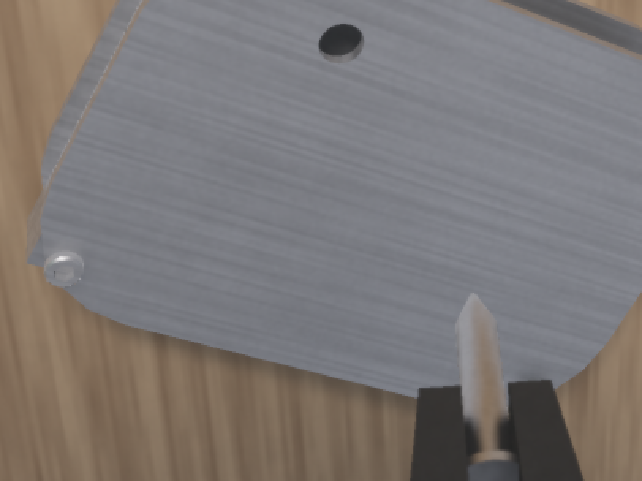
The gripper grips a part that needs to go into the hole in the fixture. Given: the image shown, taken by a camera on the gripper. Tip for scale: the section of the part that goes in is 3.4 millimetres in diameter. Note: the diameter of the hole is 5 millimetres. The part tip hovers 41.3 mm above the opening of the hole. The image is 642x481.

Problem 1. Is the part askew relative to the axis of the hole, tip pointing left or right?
Right
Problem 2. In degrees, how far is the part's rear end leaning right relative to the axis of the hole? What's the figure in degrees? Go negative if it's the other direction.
-7.6
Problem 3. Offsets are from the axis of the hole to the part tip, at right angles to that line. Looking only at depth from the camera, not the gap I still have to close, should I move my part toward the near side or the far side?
Toward the near side.
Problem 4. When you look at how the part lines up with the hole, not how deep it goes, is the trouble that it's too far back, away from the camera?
Yes
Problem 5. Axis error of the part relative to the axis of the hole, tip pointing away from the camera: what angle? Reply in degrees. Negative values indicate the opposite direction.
+13.8
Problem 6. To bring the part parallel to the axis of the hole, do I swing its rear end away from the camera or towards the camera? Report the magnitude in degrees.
Away, 13.8°
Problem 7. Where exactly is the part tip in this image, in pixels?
(472,295)
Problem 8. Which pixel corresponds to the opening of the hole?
(341,43)
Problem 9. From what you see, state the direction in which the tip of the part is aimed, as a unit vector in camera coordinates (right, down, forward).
[-0.06, -0.26, 0.96]
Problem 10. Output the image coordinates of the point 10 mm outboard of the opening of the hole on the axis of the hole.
(357,93)
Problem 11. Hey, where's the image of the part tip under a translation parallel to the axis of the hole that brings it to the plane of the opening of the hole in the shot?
(380,45)
